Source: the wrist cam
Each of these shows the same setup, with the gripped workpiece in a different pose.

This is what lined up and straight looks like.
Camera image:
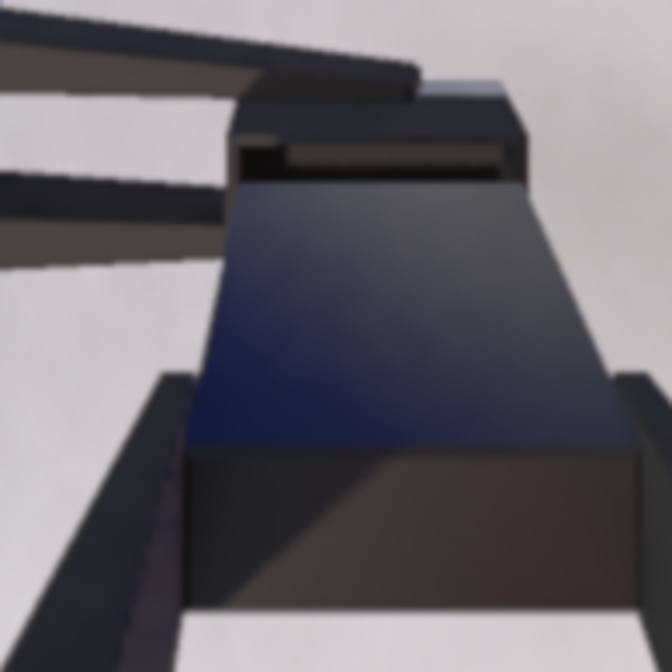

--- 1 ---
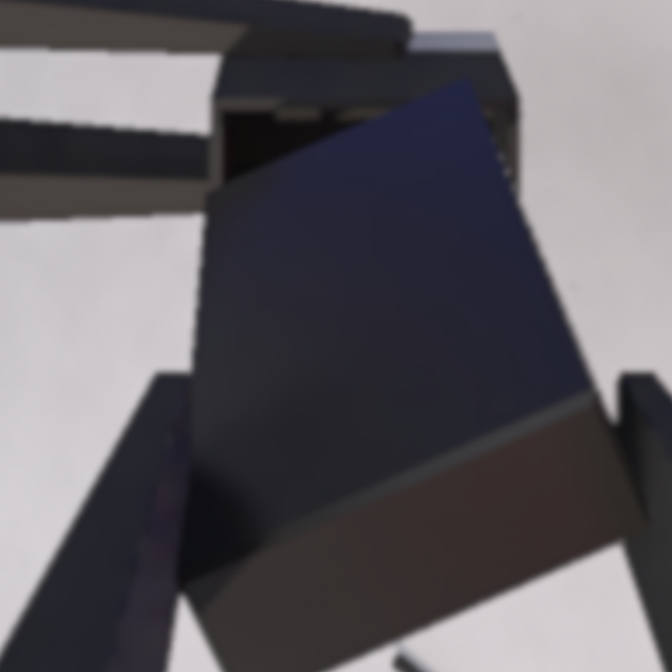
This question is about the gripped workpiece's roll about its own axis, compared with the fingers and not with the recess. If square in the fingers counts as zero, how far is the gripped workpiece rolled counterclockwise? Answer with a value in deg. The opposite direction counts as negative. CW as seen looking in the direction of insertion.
+24
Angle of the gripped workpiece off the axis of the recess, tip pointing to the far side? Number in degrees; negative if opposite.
-3
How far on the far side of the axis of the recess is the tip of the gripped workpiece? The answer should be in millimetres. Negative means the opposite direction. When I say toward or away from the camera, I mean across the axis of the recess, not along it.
-2.1
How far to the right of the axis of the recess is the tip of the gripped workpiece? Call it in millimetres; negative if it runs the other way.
-1.4
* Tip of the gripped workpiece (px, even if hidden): (356, 177)

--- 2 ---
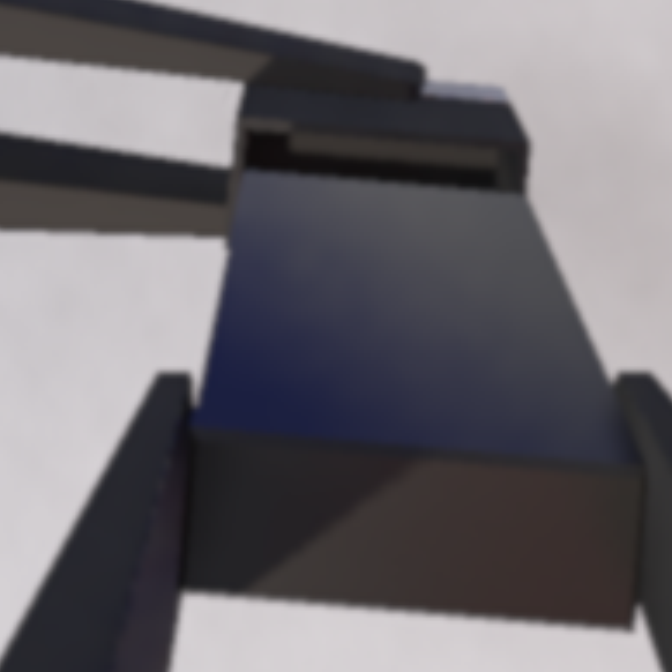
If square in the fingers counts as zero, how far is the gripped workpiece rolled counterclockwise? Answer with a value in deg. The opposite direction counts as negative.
-5
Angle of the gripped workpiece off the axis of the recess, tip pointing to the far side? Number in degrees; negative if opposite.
0
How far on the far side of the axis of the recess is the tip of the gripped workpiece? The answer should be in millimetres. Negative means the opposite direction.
-0.5
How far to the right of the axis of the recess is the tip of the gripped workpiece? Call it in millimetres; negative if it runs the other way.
-0.2
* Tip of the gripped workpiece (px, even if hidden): (381, 233)

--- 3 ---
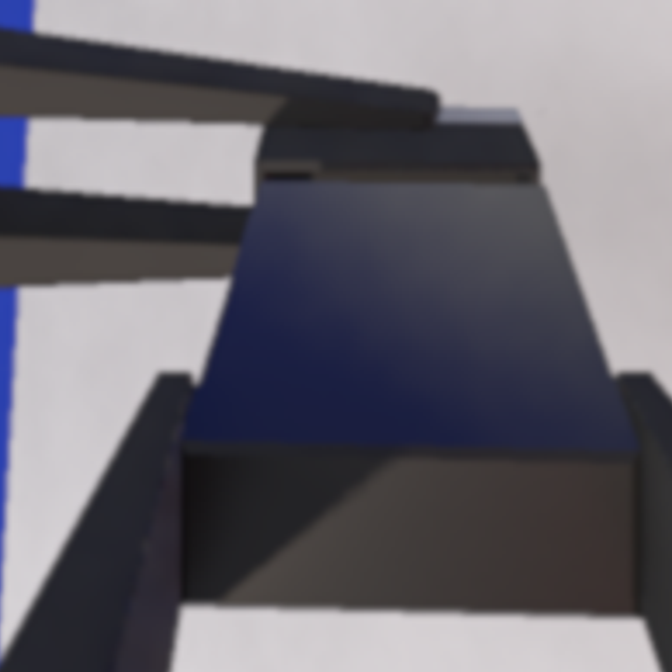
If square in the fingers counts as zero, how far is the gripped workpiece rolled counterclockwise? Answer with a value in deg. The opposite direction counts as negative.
0
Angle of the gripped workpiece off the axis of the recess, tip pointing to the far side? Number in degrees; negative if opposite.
0
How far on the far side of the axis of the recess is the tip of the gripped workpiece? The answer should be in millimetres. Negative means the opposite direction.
-7.4
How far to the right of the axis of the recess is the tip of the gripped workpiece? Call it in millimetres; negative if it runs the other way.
+0.8
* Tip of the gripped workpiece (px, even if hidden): (402, 233)

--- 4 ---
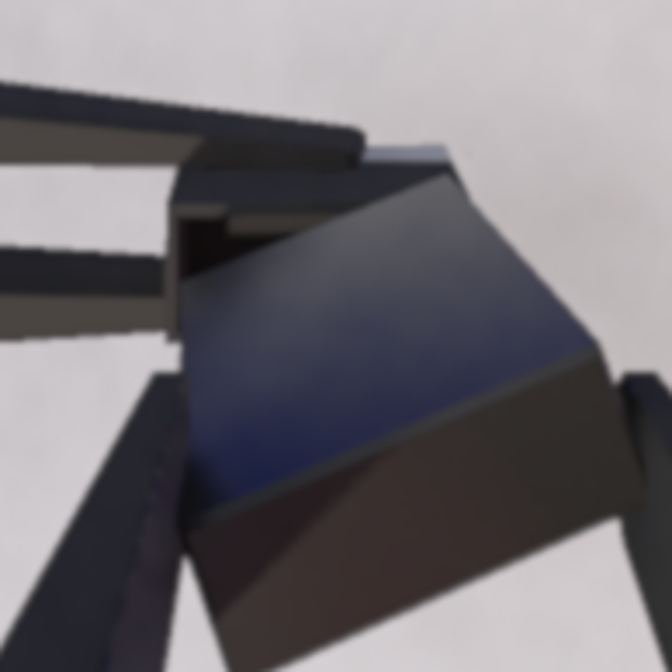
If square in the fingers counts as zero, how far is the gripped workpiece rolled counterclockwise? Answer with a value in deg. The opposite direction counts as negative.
+20
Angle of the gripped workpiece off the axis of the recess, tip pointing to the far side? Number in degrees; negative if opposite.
+3
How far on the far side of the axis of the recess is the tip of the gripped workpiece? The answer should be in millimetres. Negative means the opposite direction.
-3.5
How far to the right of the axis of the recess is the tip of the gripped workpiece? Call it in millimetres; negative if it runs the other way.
+1.9
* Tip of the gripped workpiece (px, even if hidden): (333, 276)
